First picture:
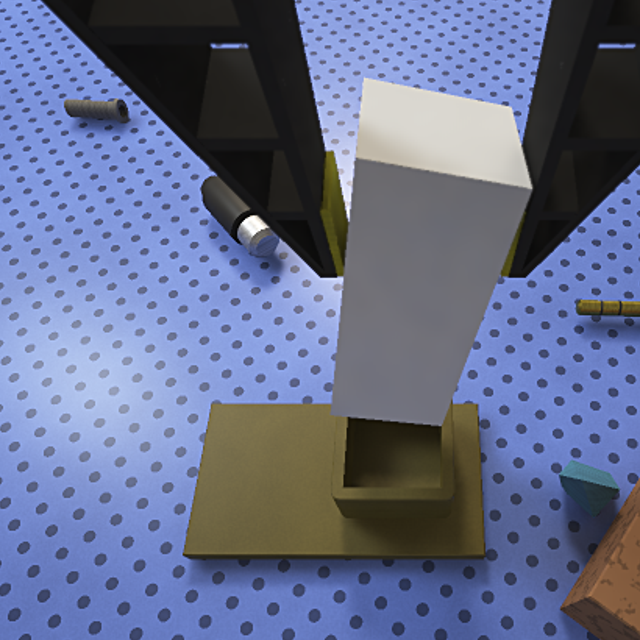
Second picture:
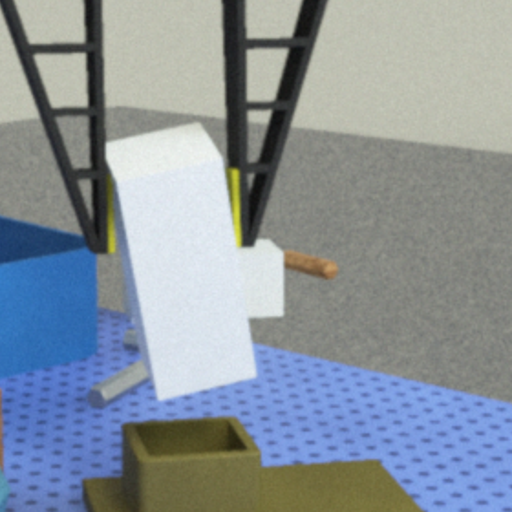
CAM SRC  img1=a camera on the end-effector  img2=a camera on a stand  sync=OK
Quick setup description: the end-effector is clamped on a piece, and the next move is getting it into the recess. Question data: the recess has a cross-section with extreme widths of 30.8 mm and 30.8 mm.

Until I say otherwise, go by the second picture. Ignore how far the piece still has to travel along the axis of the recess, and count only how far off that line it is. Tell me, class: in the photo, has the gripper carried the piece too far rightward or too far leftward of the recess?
It has carried it too far rightward.
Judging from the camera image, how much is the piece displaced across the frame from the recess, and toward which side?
2.4 mm toward the right
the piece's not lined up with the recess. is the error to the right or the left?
to the right
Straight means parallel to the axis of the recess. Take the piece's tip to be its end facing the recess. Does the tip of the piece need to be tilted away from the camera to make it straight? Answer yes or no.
no
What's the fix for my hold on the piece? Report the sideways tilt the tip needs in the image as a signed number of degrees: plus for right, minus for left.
-9°
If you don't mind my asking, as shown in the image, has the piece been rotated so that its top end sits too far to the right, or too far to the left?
Its top end sits 9° too far to the left.
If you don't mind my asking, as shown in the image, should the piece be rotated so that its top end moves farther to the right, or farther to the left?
Its top end should move 9° farther to the right.
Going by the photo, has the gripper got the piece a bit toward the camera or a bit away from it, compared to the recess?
A bit toward the camera, 8.8 mm.
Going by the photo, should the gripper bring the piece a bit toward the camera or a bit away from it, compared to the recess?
A bit away from the camera, 8.8 mm.
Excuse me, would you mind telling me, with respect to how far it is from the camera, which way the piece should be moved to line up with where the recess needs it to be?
Farther from the camera
